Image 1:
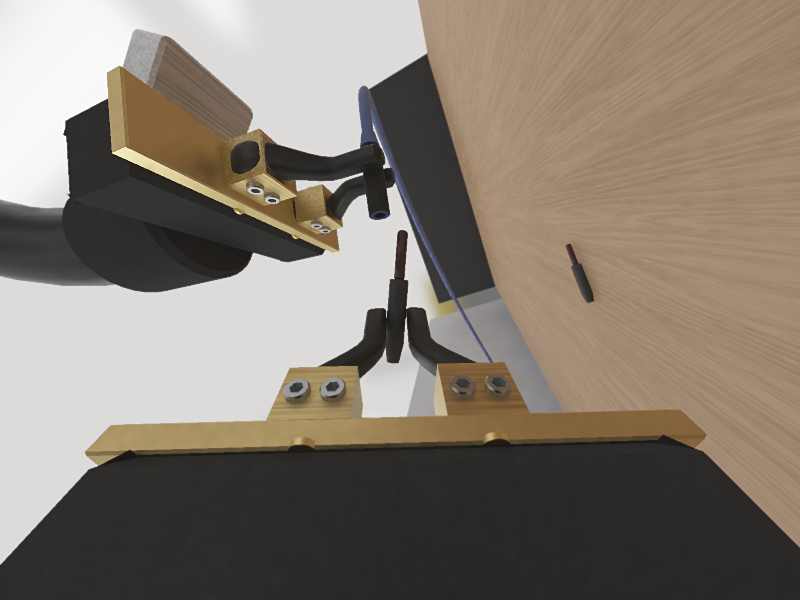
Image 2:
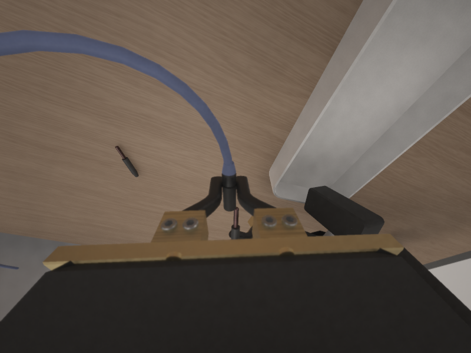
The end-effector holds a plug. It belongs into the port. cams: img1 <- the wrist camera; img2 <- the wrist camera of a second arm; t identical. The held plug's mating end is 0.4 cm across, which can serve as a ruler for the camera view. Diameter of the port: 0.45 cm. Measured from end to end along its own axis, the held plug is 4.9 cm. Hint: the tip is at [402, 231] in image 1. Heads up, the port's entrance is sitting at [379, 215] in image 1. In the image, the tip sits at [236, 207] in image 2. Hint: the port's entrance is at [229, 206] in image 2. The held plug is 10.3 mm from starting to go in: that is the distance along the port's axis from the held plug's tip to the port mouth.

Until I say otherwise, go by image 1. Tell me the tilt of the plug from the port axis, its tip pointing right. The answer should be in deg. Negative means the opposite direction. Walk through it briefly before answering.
Tip at [402, 231]
30 mm back along its center line: [396, 312]
If it were straight, that would be at [414, 311]
The difference has a component of 18.0 px left
At about 2.72 px/mm, that's 18.0 / 2.72 = 6.6 mm
Its rear end leans asin(6.6 / 30) = 13° that way, so its tip points right
Final answer: 13
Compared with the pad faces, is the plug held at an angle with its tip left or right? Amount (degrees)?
Right, 6°
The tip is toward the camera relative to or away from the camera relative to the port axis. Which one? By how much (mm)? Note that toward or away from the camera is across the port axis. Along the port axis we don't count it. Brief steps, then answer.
Image 1: tip at [402, 231], port at [379, 215]
Image 2: tip at [236, 207], port at [229, 206]
Let g be the gap along the axis, d the offset away from image 1's camera, and s the offset to the right in image 1
s ≈ 7.9 mm
In image 1 it looks 6.4 mm out along the axis: 0.92 g + 0.4 d - 0.02 s = 6.4
In image 2 it looks 5.1 mm across the axis (right is positive): -0.97 d - 0.24 s = 5.1
Solving: g = 10.3 mm, d = -7.2 mm
Final answer: Toward, 7.2 mm
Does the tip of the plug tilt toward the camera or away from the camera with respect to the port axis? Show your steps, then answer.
If it were straight, the plug would be seen about 70° from end-on
It's seen about 75° from end-on
Its rear end leans 75 - 70 = 5° away from the camera, so its tip points toward the camera
Final answer: Toward
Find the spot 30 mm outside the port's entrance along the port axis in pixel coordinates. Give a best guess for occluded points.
[390, 289]
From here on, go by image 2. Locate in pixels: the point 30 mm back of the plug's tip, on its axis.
[235, 238]
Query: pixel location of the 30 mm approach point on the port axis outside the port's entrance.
[230, 234]
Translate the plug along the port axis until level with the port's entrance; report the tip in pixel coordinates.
[236, 197]
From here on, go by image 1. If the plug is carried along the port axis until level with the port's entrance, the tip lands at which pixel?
[398, 204]
